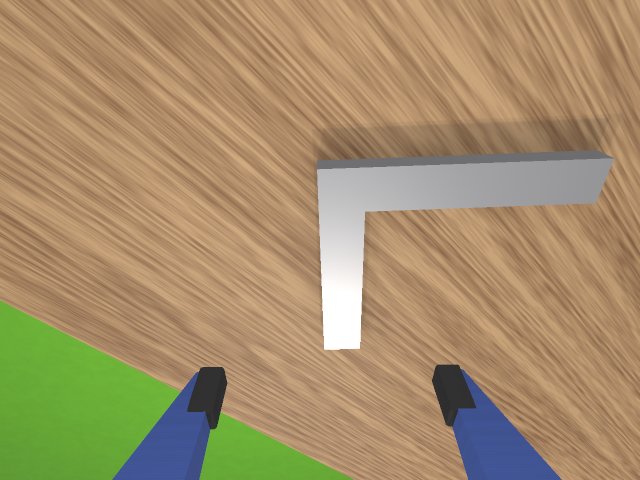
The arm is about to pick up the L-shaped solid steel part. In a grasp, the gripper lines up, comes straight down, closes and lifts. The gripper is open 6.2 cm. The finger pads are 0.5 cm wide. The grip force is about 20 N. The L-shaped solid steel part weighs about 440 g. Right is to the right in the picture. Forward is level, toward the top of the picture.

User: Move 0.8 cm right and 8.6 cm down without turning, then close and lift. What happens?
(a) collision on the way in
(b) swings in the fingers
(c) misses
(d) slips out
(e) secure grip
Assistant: e

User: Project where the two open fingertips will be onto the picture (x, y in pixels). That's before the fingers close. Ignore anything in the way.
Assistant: (277, 228) and (400, 228)

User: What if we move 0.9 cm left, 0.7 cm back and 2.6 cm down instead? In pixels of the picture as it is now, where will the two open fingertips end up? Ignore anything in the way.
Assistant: (219, 327) and (386, 326)

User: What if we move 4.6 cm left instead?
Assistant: (70, 375) and (278, 373)

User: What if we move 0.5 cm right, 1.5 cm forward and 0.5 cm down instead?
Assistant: (239, 324) and (453, 322)

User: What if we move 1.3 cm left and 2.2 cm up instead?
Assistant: (155, 453) and (407, 450)
